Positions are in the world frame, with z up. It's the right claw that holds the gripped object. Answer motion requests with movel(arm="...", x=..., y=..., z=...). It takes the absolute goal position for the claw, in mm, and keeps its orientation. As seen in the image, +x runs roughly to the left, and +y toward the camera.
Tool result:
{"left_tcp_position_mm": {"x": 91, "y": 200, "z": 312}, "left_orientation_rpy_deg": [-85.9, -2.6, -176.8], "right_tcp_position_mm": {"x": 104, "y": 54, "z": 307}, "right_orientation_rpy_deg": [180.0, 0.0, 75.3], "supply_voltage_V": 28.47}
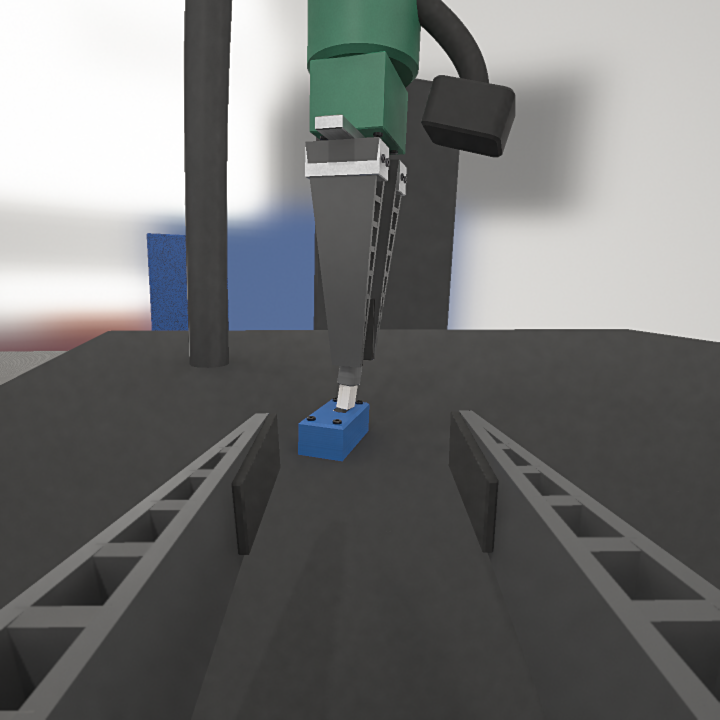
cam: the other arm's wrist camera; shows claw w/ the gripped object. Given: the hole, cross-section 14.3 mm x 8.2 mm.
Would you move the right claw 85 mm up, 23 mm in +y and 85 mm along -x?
movel(arm="right", x=19, y=77, z=392)
